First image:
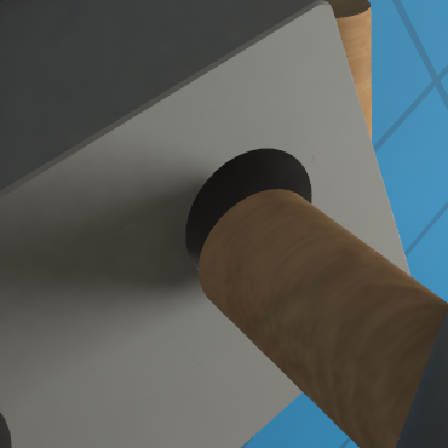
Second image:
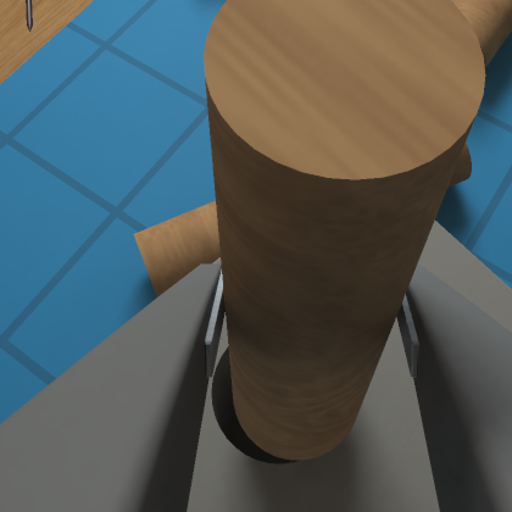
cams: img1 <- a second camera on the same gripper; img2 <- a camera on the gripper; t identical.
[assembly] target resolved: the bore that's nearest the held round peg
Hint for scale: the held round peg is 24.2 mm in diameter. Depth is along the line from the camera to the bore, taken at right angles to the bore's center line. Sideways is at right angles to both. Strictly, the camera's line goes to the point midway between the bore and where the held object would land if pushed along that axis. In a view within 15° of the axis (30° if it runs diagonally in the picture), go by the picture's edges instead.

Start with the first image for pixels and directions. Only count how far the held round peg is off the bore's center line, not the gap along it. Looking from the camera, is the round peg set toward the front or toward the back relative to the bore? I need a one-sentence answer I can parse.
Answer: It is set toward the front.
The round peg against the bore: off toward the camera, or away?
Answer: toward the camera
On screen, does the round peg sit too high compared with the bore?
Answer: No
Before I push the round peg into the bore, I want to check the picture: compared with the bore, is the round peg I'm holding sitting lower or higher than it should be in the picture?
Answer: lower
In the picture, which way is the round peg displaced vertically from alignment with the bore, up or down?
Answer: Down
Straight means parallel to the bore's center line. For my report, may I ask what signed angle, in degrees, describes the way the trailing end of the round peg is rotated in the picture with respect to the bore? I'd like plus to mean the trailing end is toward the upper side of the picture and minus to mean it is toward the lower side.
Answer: -2°
